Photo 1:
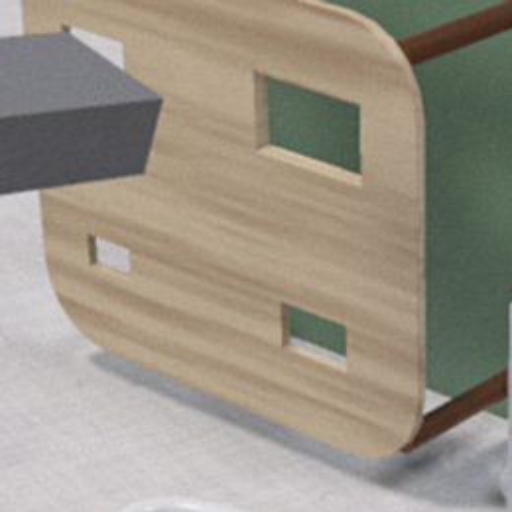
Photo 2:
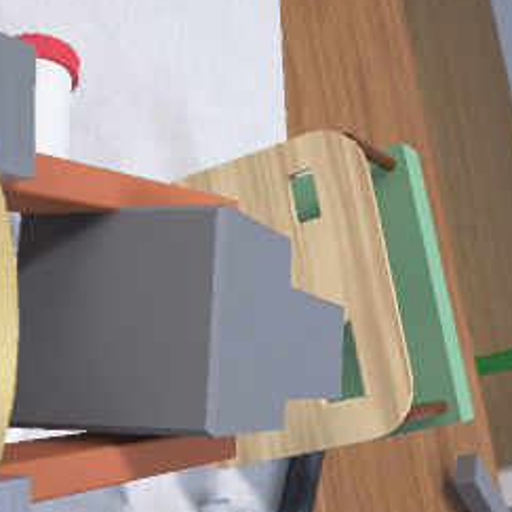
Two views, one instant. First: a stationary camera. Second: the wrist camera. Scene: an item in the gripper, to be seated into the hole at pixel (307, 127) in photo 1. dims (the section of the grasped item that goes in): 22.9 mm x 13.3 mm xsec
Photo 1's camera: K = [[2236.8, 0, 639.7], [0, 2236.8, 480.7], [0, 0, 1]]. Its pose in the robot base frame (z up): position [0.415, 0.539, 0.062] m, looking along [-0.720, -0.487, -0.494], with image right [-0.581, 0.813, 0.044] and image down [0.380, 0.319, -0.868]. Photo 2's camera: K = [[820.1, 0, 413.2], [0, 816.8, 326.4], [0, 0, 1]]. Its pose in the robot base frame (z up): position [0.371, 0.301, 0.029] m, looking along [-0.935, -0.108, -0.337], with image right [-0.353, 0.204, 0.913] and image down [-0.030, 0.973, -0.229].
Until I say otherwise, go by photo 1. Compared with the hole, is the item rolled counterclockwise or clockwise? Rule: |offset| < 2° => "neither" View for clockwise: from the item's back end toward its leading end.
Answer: Clockwise
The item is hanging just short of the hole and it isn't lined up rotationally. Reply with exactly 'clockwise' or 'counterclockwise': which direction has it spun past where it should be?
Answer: clockwise
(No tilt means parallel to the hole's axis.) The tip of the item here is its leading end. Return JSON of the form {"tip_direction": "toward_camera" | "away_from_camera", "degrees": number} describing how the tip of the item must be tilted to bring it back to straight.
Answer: {"tip_direction": "toward_camera", "degrees": 4}
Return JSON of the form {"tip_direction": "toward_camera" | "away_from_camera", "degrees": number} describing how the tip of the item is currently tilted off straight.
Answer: {"tip_direction": "away_from_camera", "degrees": 4}
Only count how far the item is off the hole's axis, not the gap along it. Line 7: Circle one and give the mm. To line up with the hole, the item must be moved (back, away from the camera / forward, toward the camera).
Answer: Back, away from the camera, 8.0 mm
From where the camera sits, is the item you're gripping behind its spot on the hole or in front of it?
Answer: In front
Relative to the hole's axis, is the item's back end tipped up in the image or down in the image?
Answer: Up
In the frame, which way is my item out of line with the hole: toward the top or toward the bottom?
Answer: top
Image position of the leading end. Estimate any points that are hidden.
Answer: [105, 102]
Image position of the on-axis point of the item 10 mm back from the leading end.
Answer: [56, 108]
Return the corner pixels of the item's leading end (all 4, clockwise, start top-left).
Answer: [67, 31], [163, 98], [144, 174], [50, 106]
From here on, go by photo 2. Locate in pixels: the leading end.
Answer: [316, 351]
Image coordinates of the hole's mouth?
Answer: [336, 363]
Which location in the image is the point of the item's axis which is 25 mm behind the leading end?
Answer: [281, 346]
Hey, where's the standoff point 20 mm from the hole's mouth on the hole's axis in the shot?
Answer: [305, 364]
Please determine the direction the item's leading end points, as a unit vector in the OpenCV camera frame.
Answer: [0.19, 0.08, 0.98]
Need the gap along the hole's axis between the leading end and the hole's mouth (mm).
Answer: 45.5 mm
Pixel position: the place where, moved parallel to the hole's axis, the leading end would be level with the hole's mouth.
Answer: [386, 352]
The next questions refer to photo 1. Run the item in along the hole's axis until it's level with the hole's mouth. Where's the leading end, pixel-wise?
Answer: [305, 34]
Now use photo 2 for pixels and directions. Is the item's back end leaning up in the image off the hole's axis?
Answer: Yes
